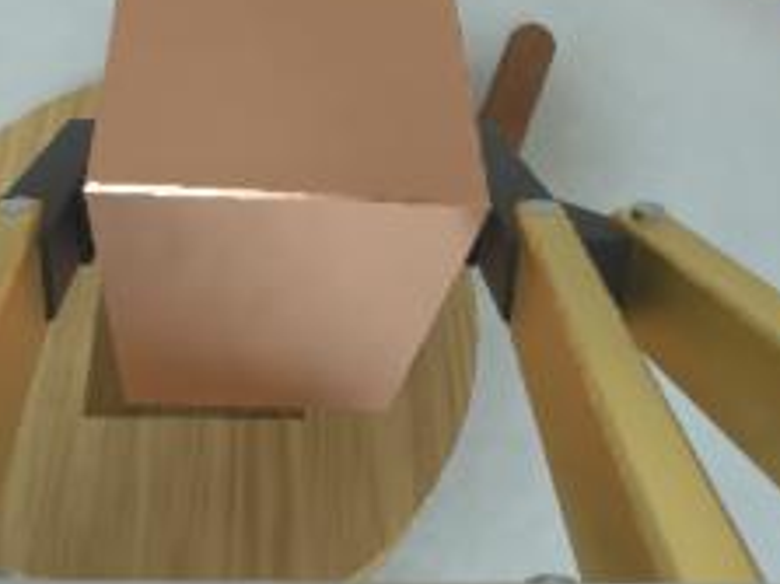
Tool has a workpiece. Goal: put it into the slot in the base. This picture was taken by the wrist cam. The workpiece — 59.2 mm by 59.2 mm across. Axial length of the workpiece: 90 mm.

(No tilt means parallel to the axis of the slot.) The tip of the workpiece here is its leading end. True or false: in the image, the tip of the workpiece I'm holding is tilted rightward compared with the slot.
False

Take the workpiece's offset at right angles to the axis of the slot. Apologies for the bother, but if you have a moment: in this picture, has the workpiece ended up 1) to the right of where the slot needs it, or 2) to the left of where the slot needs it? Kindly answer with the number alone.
1

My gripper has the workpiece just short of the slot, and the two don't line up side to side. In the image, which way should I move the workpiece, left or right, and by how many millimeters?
Left, 16.7 mm

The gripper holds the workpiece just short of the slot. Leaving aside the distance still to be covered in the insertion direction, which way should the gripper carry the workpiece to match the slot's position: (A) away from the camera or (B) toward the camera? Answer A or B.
A
